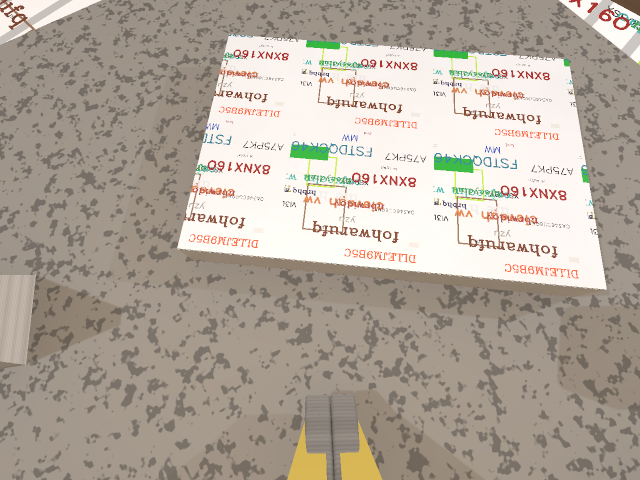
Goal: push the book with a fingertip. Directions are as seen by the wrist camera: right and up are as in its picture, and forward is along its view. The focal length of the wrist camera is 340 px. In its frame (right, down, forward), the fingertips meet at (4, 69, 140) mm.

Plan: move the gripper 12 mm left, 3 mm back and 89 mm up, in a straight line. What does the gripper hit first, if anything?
Nothing

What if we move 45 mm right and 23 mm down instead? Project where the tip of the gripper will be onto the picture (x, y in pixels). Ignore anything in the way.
(440, 465)

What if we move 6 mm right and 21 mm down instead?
(344, 460)
